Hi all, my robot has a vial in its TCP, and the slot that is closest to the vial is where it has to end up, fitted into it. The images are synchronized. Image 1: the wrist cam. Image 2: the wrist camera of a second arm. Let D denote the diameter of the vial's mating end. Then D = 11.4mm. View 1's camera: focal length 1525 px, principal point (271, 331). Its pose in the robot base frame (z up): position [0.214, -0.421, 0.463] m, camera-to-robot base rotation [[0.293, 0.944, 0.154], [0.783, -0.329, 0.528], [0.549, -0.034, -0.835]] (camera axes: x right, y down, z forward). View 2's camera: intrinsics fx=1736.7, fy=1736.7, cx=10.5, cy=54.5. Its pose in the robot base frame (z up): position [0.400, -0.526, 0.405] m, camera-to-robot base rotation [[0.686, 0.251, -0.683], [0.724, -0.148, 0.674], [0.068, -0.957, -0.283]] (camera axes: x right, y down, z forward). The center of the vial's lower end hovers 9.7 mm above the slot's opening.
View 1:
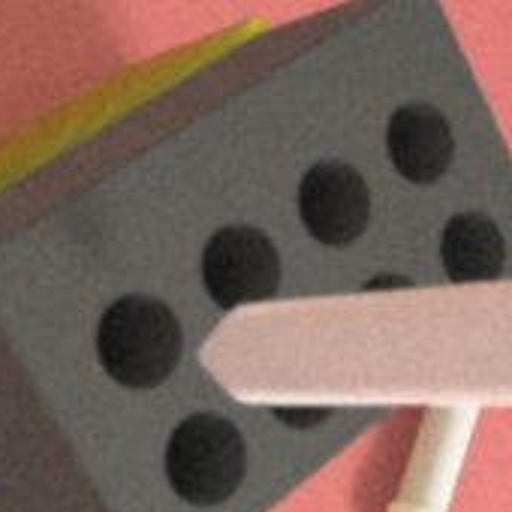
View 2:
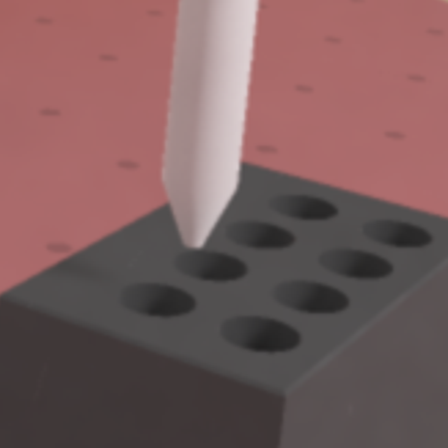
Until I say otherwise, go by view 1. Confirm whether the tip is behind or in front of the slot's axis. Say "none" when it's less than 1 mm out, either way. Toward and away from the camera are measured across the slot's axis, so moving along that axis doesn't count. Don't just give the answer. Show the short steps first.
View 1: tip at (208, 355), slot at (139, 340)
View 2: tip at (192, 244), slot at (156, 299)
Let g be the gap along the axis, d the offset away from view 1's camera, and s the offset downward in view 1
s ≈ 2.3 mm
In view 1 it looks 8.2 mm out along the axis: 0.48 g + 0.88 d - 0.01 s = 8.2
In view 2 it looks 9.1 mm out along the axis: 0.91 g + 0.22 d - 0.34 s = 9.1
Solving: g = 9.9 mm, d = 3.9 mm
=> Behind

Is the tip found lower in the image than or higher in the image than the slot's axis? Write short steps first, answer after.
Tip at (208, 355), slot at (139, 340)
Gap along the axis ≈ 9.7 mm
Pushed straight in, it lands at (169, 357)
Its miss has a component of 17.9 px toward the bottom of the picture
Scale that way ≈ 7.92 px/mm
Offset = 17.9 / 7.92 = 2.3 mm
=> Lower
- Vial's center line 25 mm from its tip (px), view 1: (328, 350)
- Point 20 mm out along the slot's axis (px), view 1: (223, 335)
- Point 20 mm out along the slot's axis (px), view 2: (168, 179)
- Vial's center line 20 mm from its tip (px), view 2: (205, 121)
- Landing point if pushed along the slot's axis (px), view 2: (186, 302)
